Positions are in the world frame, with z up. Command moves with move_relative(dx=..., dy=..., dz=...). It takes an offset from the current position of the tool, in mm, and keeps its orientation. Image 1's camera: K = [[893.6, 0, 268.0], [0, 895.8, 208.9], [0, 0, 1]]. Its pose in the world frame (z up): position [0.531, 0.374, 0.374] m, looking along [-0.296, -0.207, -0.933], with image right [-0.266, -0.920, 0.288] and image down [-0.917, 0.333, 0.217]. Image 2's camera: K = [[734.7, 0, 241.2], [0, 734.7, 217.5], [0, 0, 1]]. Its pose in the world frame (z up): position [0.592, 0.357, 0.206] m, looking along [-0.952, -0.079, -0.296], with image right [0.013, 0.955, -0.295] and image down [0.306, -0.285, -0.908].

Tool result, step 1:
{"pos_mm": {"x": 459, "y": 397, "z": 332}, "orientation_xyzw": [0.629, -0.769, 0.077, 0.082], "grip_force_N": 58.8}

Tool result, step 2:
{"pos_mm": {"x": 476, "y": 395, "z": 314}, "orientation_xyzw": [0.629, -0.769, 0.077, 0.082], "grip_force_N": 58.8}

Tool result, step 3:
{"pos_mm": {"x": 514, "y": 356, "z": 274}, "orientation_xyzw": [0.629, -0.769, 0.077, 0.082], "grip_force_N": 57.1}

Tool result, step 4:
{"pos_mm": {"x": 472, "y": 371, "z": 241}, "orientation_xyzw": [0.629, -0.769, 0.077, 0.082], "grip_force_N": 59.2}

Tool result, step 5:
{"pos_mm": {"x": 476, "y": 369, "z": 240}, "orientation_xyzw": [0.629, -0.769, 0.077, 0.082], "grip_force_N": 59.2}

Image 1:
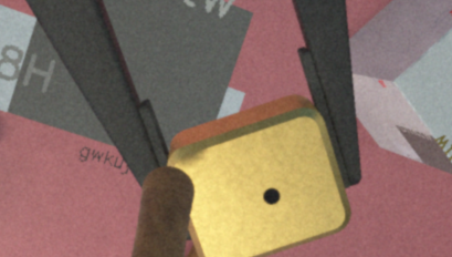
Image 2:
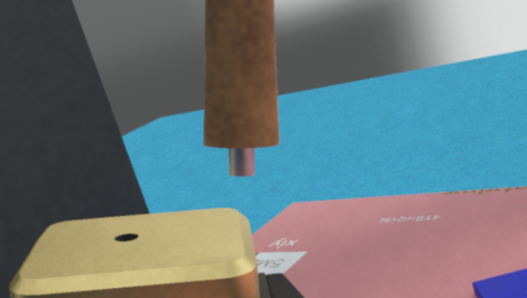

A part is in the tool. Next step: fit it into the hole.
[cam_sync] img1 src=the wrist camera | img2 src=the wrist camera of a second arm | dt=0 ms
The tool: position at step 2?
{"x": 476, "y": 395, "z": 314}
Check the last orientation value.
[0.629, -0.769, 0.077, 0.082]
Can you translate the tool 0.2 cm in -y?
move_relative(dx=0, dy=-2, dz=0)
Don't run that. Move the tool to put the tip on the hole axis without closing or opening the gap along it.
move_relative(dx=-14, dy=-21, dz=5)
